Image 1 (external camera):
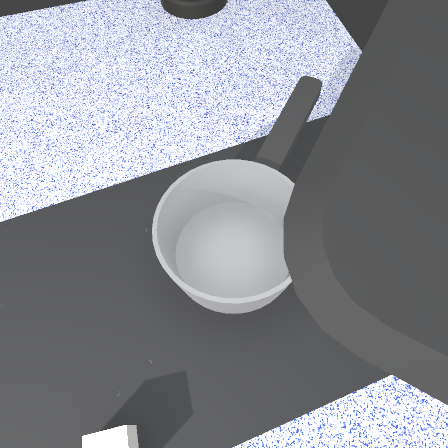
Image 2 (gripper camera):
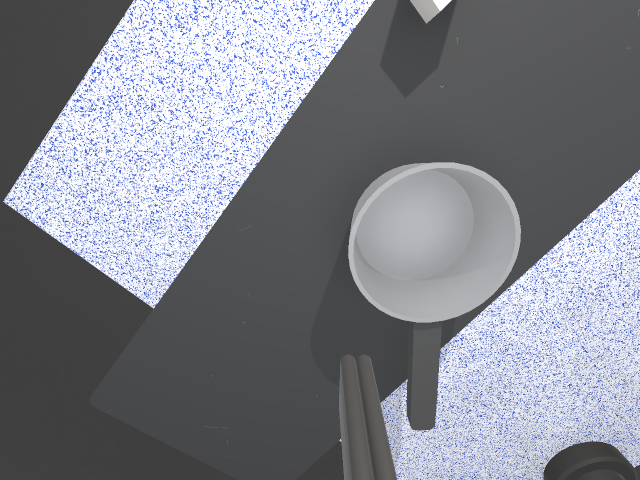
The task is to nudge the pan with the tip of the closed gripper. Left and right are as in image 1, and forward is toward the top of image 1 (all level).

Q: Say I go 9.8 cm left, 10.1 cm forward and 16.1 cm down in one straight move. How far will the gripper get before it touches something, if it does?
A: About 19.3 cm
